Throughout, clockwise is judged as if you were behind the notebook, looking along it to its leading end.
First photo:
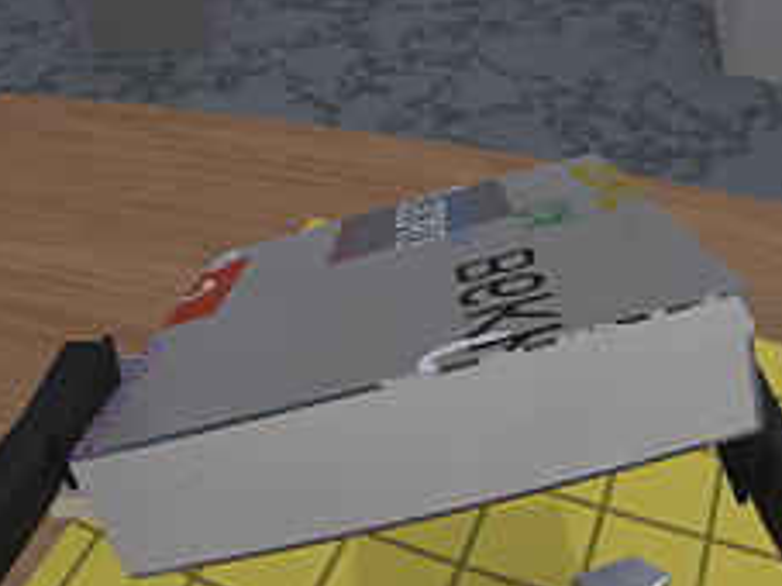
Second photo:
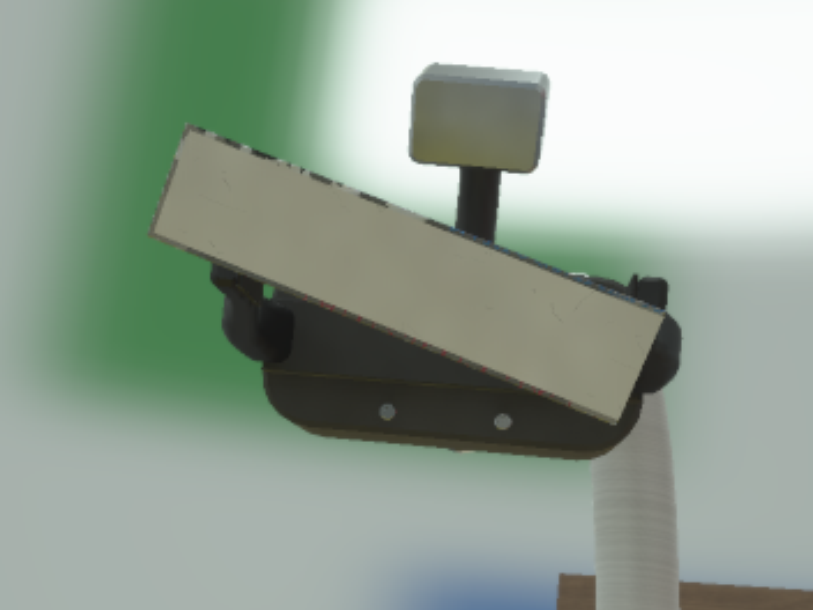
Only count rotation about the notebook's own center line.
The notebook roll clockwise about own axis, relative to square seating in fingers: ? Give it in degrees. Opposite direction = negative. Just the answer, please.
-17
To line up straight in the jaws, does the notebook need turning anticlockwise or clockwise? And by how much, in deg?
Clockwise, 17 degrees
